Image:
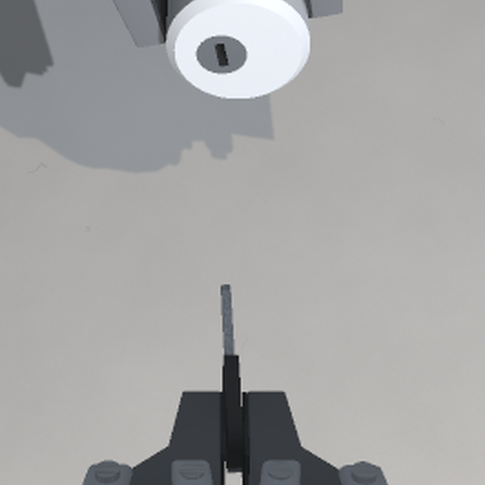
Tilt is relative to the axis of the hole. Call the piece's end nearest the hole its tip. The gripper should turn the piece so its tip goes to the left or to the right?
So the tip goes to the right.

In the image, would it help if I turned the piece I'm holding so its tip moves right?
Yes

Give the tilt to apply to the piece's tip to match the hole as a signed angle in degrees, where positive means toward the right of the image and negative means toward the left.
+2.9°

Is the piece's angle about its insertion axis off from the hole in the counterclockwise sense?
No.

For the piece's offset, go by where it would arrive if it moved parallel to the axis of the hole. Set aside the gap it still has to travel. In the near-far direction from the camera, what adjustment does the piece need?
Move it nearer the camera.

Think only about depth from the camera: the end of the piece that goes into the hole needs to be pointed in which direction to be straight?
Toward the camera

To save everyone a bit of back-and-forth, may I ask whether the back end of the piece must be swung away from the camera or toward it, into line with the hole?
Away

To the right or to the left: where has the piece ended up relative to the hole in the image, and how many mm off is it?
To the right, 1.2 mm

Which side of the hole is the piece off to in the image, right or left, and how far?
Right, 1.2 mm
